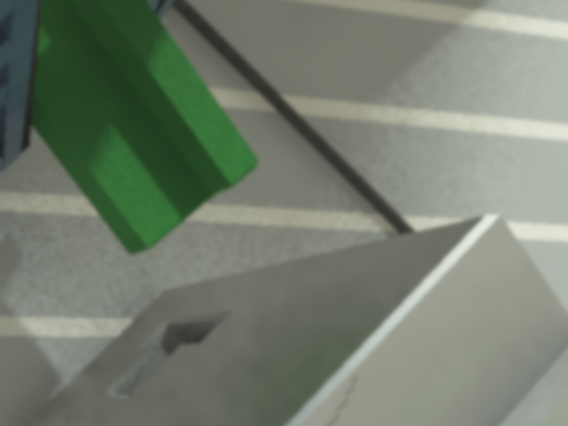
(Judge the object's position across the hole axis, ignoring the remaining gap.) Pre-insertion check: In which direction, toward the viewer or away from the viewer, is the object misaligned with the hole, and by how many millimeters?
Toward the viewer, 2.3 mm
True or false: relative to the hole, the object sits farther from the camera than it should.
False
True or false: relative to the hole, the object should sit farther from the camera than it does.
True
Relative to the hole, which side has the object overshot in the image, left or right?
Right
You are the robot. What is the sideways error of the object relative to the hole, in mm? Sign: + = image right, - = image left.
+13.1 mm
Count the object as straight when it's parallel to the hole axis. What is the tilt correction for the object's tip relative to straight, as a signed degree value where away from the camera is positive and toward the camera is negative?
+2°
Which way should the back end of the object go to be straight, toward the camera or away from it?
Toward the camera, by 2°.
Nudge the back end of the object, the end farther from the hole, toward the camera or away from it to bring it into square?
Toward the camera
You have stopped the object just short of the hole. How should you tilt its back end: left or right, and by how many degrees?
Left, 2°
